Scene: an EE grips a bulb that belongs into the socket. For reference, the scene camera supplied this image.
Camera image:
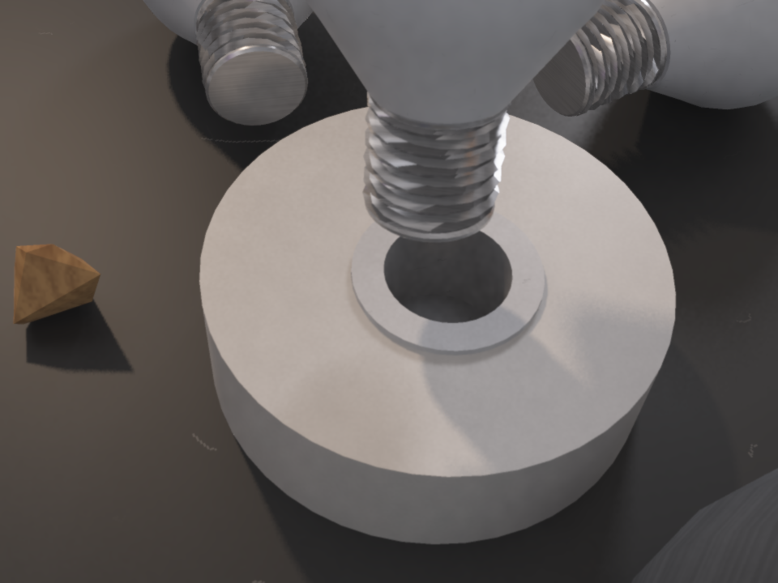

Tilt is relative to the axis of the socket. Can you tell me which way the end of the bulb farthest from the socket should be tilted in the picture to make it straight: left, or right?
Right

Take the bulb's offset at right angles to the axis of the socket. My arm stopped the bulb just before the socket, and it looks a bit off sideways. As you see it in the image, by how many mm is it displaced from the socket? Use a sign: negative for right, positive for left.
+5.5 mm

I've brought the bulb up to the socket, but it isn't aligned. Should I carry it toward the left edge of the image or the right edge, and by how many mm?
The right edge, 5.5 mm

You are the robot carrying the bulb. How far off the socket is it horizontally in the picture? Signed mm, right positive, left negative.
-5.5 mm

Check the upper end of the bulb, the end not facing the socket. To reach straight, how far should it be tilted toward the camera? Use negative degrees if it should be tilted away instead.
12°

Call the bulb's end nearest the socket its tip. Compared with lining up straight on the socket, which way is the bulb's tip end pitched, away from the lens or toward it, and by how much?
Toward the lens, 12°

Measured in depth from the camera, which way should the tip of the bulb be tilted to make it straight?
Away from the camera

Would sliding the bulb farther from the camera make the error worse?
No

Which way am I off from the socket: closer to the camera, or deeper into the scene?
Closer to the camera.
